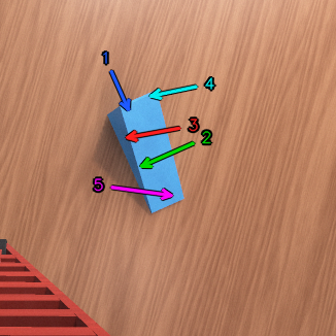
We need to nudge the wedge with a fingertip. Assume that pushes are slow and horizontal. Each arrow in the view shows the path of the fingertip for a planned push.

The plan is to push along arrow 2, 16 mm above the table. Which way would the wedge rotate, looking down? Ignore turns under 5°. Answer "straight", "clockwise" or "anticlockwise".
clockwise

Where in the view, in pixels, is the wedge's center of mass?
(143, 140)

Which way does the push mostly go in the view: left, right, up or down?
left

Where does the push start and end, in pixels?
From (193, 143) to (142, 166)
